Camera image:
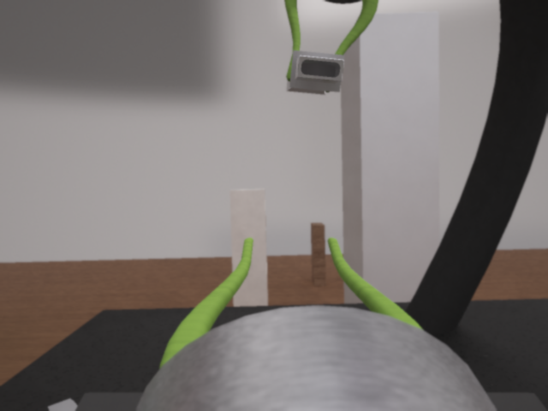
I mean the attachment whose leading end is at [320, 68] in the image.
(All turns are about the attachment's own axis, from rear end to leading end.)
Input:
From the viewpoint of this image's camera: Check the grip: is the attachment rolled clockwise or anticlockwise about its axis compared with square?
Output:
Anticlockwise
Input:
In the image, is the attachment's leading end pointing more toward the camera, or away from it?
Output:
Toward
